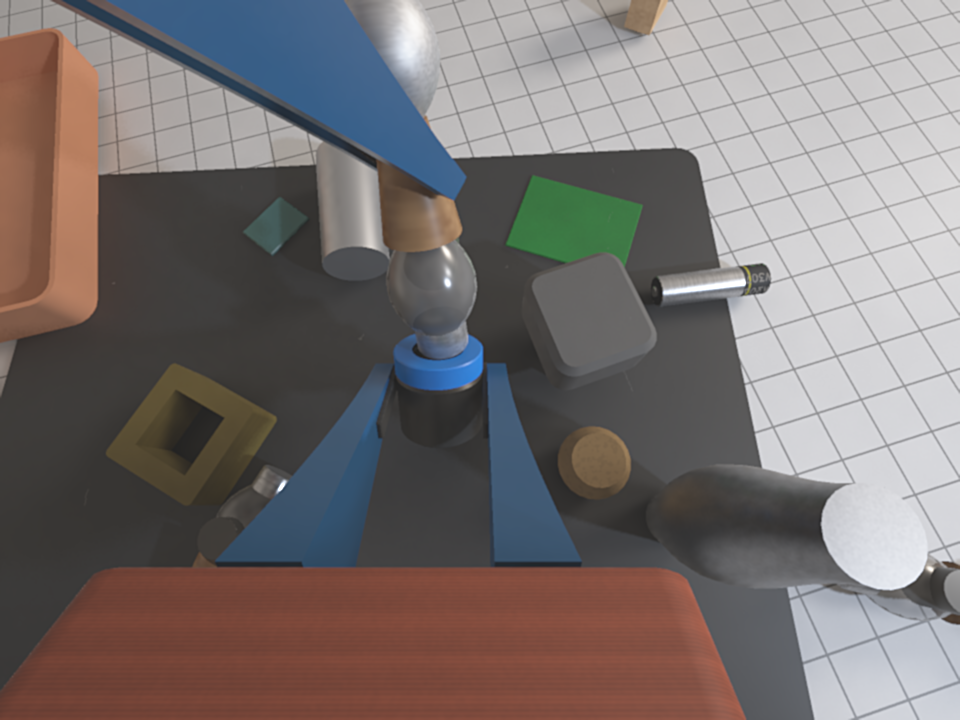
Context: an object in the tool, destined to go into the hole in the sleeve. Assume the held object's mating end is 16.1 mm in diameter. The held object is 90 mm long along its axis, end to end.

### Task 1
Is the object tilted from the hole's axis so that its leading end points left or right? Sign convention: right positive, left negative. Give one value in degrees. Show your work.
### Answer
Leading end at [443, 344]
50 mm back along its center line: [413, 186]
If it were straight, that would be at [436, 176]
The difference has a component of 23.4 px left
At about 3.87 px/mm, that's 23.4 / 3.87 = 6.0 mm
Its tail end leans asin(6.0 / 50) = 7° that way, so its leading end points right
Answer: 7

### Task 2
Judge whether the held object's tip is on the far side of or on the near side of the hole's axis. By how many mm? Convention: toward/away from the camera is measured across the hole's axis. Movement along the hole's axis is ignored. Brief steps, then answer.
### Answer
Leading end at [443, 344], hole at [438, 348]
Gap along the axis ≈ 1.7 mm
Pushed straight in, it lands at [443, 349]
Its miss has a component of 1.1 px to the near side
Scale that way ≈ 1.39 px/mm
Offset = 1.1 / 1.39 = 0.8 mm
Answer: 0.8 mm to the near side

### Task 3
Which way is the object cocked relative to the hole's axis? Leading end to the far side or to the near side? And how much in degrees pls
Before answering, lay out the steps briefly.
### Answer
If it were straight, the object would be seen about 64° from end-on
It's seen about 54° from end-on
Its tail end leans 64 - 54 = 10° to the near side, so its leading end points to the far side
Answer: 10° to the far side
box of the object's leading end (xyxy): [419, 330, 467, 359]
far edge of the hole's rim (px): [437, 337]
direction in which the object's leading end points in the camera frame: [0.10, 0.77, 0.63]
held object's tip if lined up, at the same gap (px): [438, 343]
